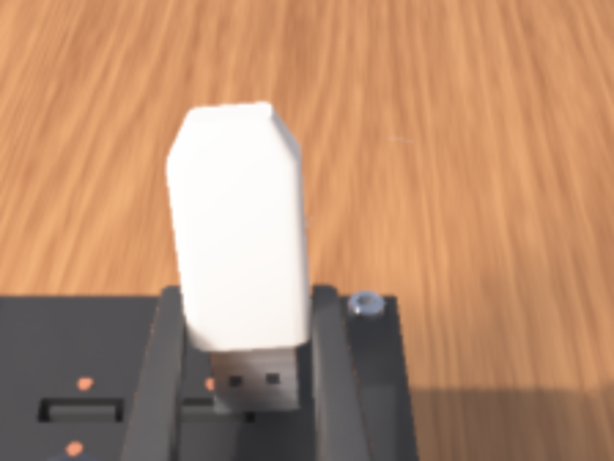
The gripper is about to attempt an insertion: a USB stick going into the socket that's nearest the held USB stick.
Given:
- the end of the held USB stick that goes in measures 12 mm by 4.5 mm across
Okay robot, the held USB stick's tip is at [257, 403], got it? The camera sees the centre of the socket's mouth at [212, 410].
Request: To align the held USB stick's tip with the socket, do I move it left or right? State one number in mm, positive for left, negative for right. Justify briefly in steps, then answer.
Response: Leading end at [257, 403], socket at [212, 410]
Gap along the axis ≈ 0.9 mm
Pushed straight in, it lands at [257, 408]
Its miss has a component of 45.7 px right
Scale that way ≈ 6.89 px/mm
Offset = 45.7 / 6.89 = 6.6 mm
Answer: 6.6
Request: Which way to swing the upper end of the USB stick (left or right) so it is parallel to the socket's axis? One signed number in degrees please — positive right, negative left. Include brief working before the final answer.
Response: Leading end at [257, 403]
30 mm back along its center line: [239, 217]
If it were straight, that would be at [256, 236]
The difference has a component of 15.9 px left
At about 7.68 px/mm, that's 15.9 / 7.68 = 2.1 mm
Its upper end leans asin(2.1 / 30) = 4° that way, so its leading end points right
Answer: 4
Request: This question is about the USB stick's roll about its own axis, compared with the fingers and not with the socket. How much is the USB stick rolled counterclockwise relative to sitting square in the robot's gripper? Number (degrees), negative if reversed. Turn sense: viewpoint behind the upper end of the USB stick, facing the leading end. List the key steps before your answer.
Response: Across its leading end, its midline runs from [216, 406] to [299, 401]
Square in the fingers, that would run from [216, 406] to [299, 401]
So it's rolled about 0°
Answer: 0
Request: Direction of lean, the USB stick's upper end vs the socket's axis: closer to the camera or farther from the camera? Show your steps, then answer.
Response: If it were straight, the USB stick would be seen about 45° from end-on
It's seen about 55° from end-on
Its upper end leans 55 - 45 = 10° farther from the camera, so its leading end points closer to the camera
Answer: farther
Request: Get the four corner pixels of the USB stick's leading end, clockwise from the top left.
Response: [217, 397], [299, 392], [299, 410], [215, 415]
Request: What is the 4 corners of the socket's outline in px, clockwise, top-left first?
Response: [170, 398], [255, 398], [255, 423], [167, 422]
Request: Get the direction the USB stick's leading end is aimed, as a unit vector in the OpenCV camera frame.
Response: [0.10, 0.86, 0.51]
